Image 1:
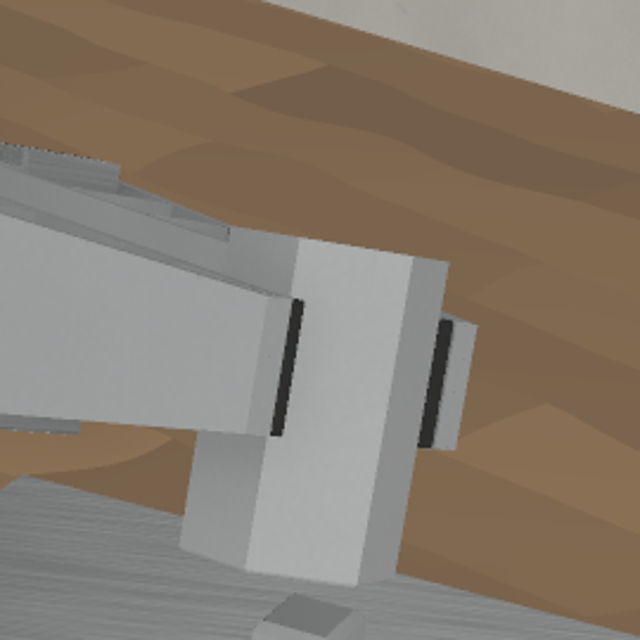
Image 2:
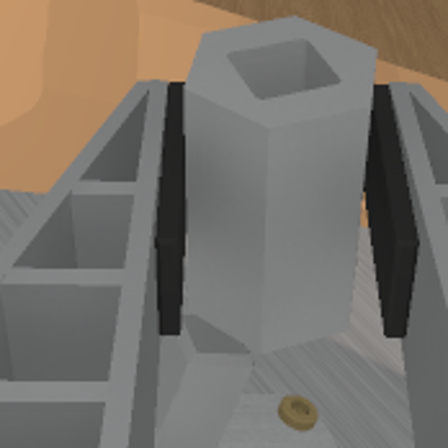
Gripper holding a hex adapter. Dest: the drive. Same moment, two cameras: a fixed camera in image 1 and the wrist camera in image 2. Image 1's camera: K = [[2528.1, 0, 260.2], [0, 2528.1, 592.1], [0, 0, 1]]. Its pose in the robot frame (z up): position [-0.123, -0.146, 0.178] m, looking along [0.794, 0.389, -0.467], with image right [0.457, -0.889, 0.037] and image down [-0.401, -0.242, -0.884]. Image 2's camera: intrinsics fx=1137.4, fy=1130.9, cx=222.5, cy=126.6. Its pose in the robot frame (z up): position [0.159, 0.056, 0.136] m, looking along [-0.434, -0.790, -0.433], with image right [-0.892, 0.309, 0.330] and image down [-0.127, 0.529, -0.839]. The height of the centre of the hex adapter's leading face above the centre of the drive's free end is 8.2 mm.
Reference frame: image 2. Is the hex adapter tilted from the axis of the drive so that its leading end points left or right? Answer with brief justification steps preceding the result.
Leading end at (273, 289)
30 mm back along its center line: (281, 94)
If it were straight, that would be at (364, 88)
The difference has a component of 72.4 px left
At about 8.86 px/mm, that's 72.4 / 8.86 = 8.2 mm
Its top leans asin(8.2 / 30) = 16° that way, so its leading end points right
=> right
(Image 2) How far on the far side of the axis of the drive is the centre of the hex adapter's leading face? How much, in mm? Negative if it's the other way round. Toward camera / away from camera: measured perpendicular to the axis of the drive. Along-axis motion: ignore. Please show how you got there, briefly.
Image 2: leading end at (273, 289), drive at (214, 334)
Image 1: leading end at (286, 565), drive at (309, 615)
Let g be the gap along the axis, d the offset away from image 2's camera, and s the offset to the right in image 2
s ≈ 4.6 mm
In image 2 it looks 8.1 mm out along the axis: 0.81 g + 0.58 d - 0.01 s = 8.1
In image 1 it looks 5.1 mm out along the axis: 0.88 g - 0.41 d - 0.25 s = 5.1
Solving: g = 8.3 mm, d = 2.5 mm
=> 2.5
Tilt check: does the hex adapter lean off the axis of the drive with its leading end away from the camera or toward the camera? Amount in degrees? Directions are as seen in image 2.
away, 14 degrees
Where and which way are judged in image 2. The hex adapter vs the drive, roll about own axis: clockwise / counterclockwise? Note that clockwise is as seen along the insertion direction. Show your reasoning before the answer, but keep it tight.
Across its leading end, its midline runs from (193, 310) to (350, 269)
Matched to the drive, that would run from (192, 307) to (352, 272)
So it's rolled about 3° counterclockwise
=> counterclockwise
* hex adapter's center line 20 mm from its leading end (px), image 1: (318, 375)
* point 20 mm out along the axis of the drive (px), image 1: (318, 445)
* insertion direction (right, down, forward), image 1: [-0.04, 0.88, 0.47]
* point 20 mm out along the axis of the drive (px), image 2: (268, 208)
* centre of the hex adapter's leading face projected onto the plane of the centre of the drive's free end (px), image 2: (251, 338)
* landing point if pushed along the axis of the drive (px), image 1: (283, 634)
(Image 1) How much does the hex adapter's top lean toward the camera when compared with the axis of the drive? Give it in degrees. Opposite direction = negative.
-20
